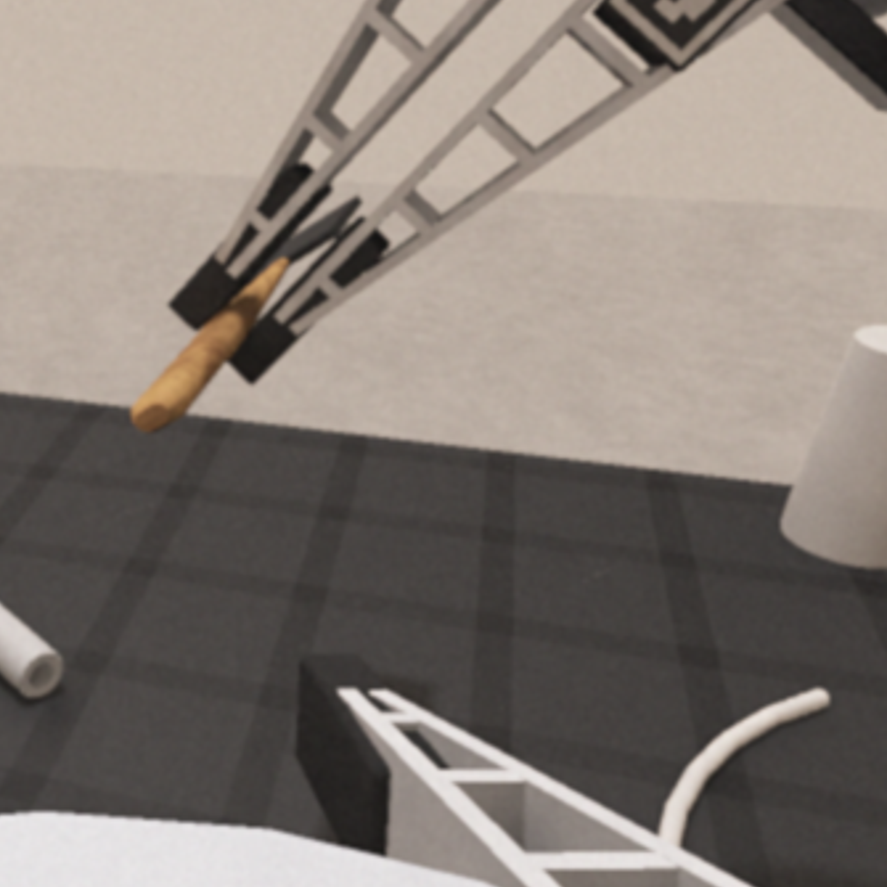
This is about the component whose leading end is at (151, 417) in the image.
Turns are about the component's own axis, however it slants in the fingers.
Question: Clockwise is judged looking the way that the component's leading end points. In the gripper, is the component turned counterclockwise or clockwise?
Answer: Counterclockwise
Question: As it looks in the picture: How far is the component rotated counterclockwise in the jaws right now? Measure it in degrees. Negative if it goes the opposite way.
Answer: -14.6
